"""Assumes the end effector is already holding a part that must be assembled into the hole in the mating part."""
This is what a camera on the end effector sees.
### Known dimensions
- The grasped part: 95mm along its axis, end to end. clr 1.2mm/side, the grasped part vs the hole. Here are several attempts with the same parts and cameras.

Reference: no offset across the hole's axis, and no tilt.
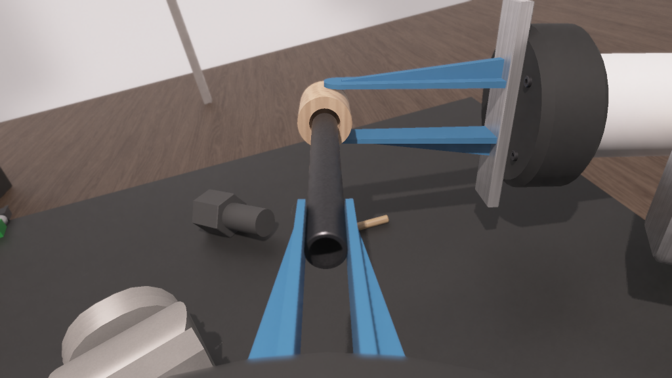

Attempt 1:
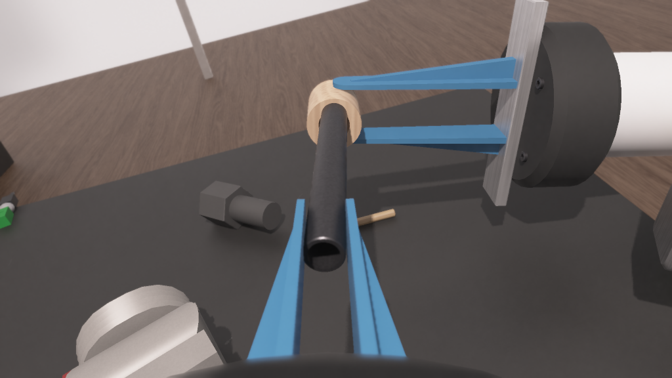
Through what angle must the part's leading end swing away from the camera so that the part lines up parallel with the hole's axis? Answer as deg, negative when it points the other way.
0
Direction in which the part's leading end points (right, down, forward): [0.02, -0.50, 0.86]

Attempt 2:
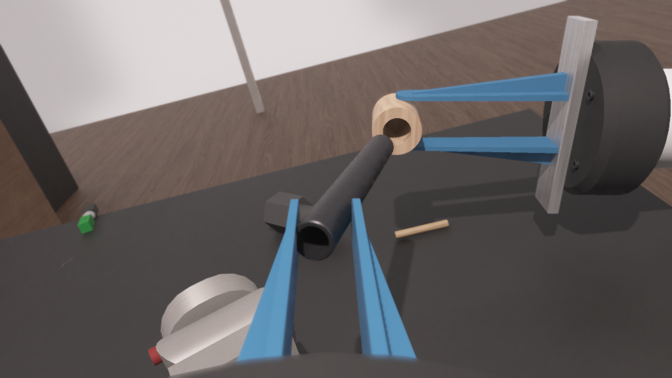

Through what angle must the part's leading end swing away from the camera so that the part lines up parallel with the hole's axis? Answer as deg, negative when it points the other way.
-7
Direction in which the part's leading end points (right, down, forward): [0.26, -0.33, 0.91]

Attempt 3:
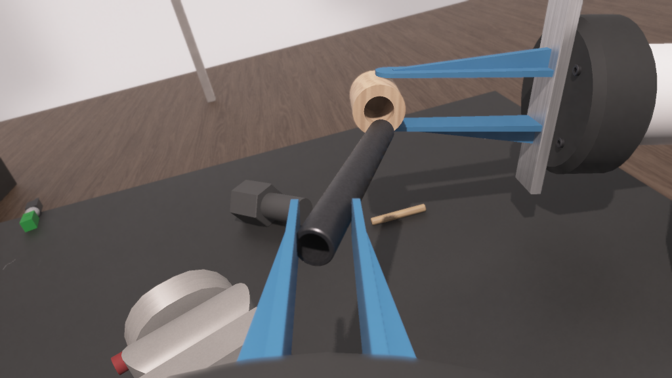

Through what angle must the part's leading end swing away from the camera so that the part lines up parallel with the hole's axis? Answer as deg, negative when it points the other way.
-7
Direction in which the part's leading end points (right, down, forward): [0.26, -0.41, 0.87]

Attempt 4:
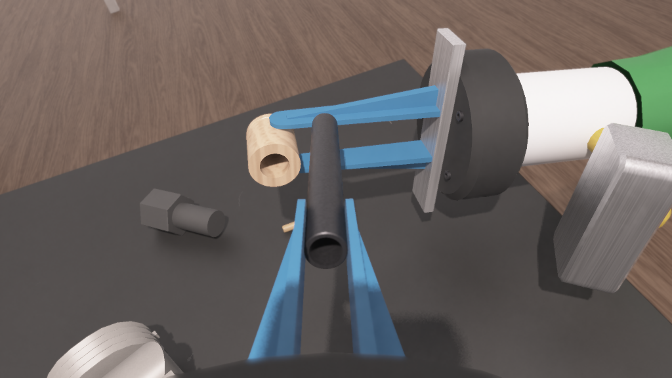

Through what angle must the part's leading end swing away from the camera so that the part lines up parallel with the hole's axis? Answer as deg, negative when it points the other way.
-13
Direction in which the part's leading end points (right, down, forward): [-0.02, -0.45, 0.89]

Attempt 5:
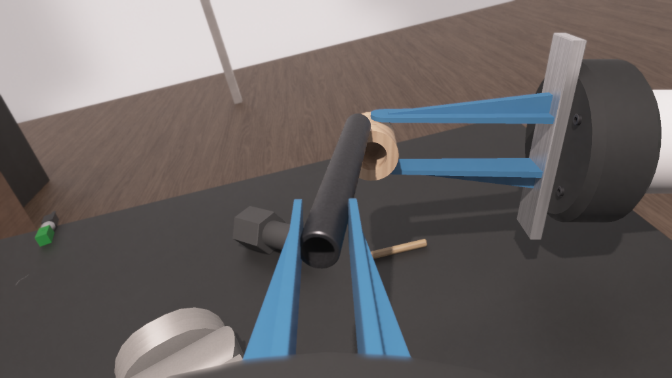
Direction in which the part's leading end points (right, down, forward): [0.15, -0.44, 0.88]

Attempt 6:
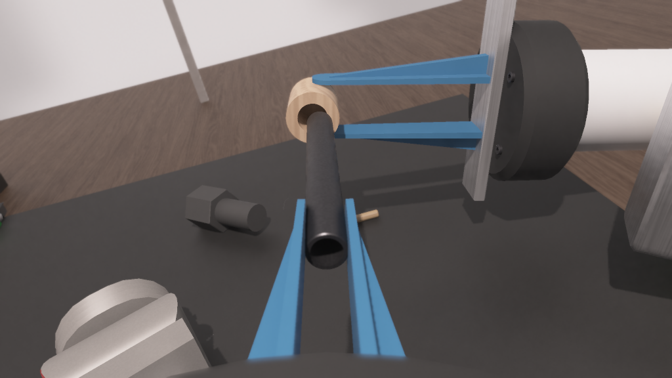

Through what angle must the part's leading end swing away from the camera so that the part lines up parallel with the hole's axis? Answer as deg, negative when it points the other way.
0
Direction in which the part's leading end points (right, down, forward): [-0.05, -0.46, 0.89]

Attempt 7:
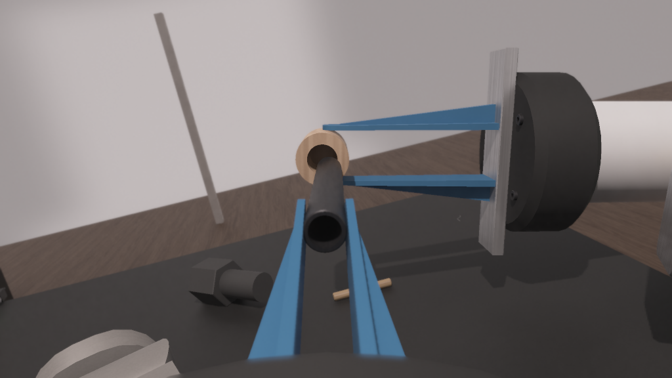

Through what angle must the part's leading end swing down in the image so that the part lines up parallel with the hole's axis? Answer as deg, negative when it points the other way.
0
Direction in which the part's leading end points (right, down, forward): [0.00, -0.20, 0.98]
